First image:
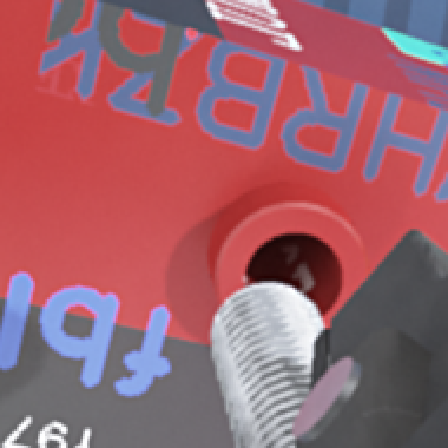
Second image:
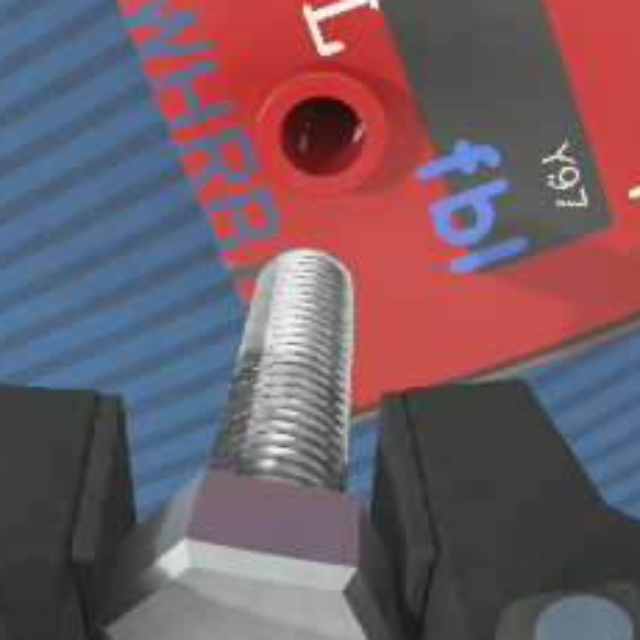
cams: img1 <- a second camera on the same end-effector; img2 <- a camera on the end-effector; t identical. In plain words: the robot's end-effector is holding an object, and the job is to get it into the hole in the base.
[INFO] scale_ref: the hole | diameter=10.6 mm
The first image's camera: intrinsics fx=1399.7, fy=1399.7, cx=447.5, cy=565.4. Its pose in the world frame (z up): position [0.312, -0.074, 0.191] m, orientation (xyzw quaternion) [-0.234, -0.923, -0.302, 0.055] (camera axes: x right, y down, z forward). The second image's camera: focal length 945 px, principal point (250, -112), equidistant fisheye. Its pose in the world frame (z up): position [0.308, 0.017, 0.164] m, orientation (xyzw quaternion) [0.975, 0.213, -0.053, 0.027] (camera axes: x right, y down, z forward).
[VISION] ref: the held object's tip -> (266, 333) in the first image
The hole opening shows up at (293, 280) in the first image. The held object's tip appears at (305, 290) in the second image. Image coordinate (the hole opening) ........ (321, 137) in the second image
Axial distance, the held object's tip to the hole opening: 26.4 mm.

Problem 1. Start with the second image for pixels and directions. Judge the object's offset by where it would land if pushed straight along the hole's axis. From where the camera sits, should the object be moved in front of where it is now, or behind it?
in front

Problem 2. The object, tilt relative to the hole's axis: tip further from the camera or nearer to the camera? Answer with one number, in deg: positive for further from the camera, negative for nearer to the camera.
0
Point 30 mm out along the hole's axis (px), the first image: (346, 404)
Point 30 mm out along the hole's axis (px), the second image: (308, 227)
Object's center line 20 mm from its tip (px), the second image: (290, 393)
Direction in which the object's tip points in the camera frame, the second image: [0.12, -0.03, 0.99]
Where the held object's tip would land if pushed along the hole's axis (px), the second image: (318, 200)
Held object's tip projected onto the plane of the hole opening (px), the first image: (230, 232)
